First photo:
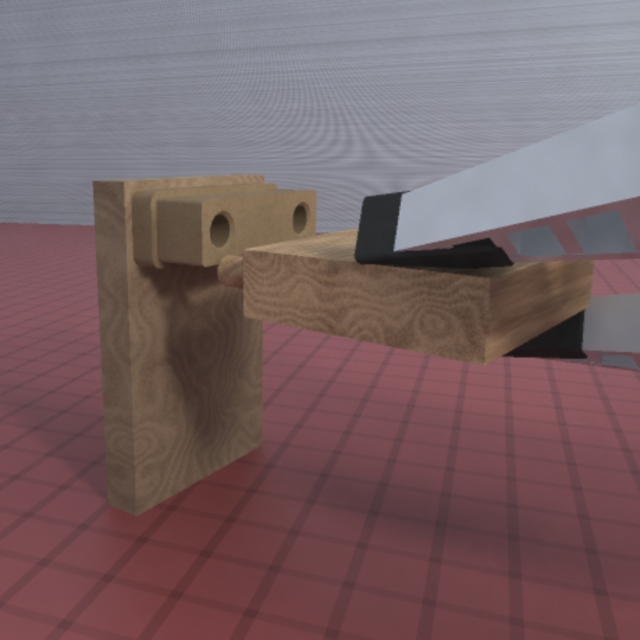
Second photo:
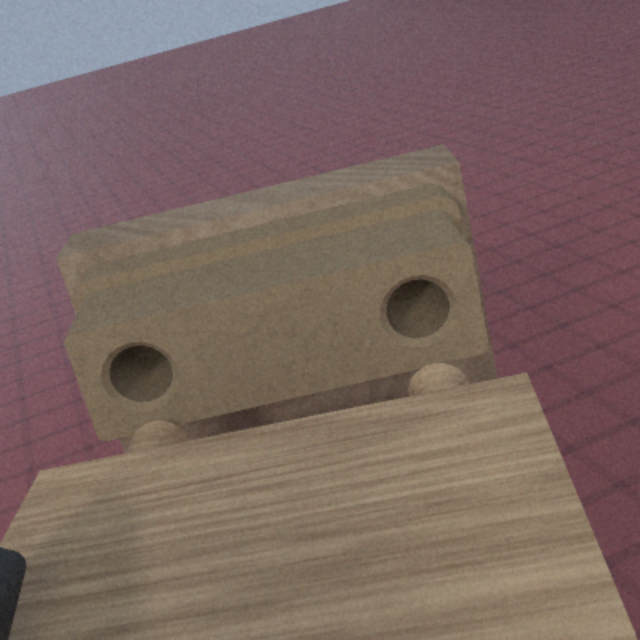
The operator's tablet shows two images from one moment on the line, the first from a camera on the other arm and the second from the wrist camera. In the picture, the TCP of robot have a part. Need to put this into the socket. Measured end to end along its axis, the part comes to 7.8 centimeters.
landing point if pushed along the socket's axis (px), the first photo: (265, 259)
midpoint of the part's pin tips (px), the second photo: (297, 416)
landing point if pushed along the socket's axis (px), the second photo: (296, 406)
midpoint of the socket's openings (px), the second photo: (278, 344)

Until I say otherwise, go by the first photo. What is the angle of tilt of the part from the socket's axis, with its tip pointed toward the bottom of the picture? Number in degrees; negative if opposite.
-1

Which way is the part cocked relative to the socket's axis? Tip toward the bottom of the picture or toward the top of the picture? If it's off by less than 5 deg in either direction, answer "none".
none

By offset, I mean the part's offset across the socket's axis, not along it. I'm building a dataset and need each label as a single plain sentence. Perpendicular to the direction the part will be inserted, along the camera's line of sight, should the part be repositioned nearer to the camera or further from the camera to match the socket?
It should be repositioned nearer to the camera.

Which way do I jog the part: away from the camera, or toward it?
toward
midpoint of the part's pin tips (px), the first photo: (273, 260)

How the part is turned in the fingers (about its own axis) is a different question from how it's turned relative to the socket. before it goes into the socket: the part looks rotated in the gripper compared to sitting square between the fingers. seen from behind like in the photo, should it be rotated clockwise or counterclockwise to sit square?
clockwise
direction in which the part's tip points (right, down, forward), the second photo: [0.05, -0.35, 0.94]
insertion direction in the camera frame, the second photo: [-0.04, -0.33, 0.94]
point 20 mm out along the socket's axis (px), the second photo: (282, 414)

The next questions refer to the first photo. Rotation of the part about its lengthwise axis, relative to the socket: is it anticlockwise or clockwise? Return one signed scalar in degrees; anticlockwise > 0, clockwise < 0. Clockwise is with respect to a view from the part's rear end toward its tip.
+1

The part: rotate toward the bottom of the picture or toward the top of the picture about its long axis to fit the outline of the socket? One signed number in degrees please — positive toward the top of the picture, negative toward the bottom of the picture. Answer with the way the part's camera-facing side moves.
+1

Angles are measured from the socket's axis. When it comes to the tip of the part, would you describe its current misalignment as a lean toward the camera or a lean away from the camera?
Away
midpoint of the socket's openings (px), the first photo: (265, 224)
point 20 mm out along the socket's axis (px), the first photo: (324, 228)
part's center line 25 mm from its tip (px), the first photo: (345, 269)

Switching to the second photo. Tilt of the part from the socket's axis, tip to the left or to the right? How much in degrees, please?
5 deg right

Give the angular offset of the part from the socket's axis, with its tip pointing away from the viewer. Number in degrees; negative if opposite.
-1
